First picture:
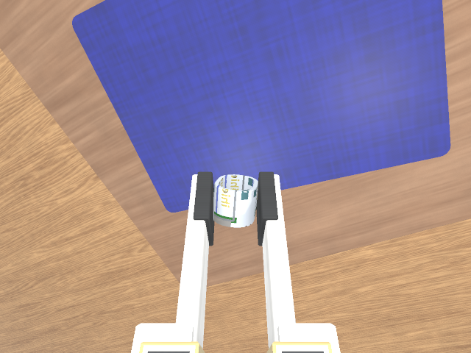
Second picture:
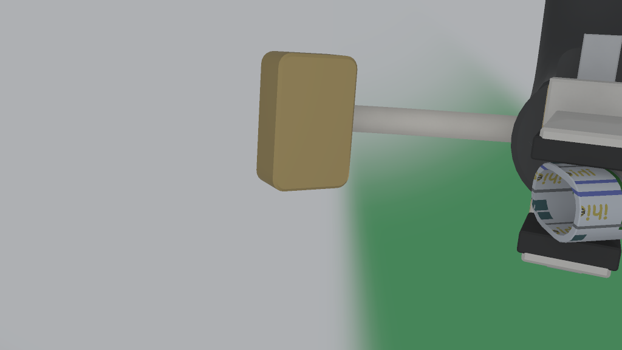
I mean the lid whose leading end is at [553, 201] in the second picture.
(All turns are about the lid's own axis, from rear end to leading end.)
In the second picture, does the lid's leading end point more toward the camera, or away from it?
Toward
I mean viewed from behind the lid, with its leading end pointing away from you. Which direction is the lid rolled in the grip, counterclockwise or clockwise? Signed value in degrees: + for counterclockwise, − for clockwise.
11
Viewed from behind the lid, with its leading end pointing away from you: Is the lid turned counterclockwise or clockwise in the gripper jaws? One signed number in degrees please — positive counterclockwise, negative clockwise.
11
